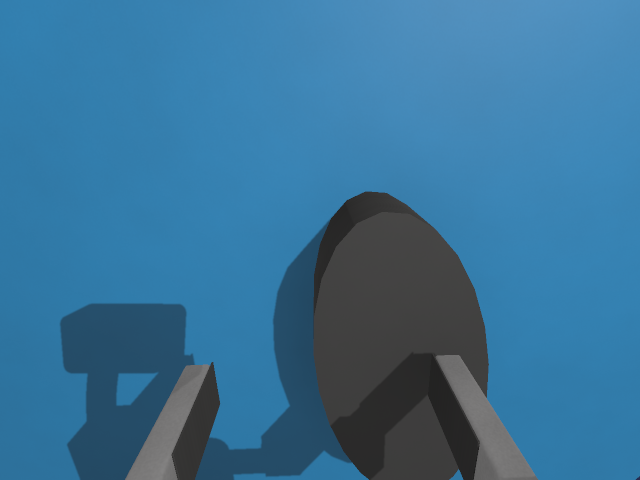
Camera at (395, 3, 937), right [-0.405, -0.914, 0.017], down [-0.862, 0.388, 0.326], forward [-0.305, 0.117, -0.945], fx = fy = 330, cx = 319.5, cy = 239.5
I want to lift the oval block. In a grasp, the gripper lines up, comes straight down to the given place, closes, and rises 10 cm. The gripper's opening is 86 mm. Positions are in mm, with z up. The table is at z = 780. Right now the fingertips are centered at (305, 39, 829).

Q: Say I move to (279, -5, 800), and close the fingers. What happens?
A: A finger hits the oval block on the way in.
